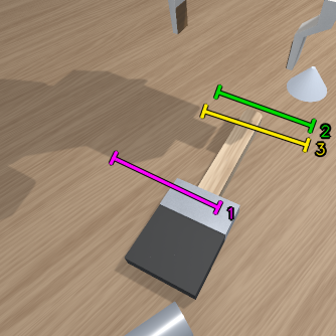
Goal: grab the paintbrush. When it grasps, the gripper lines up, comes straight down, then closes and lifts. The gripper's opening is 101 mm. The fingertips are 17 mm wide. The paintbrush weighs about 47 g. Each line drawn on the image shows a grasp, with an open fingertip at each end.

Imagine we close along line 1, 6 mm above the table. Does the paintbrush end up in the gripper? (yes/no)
no
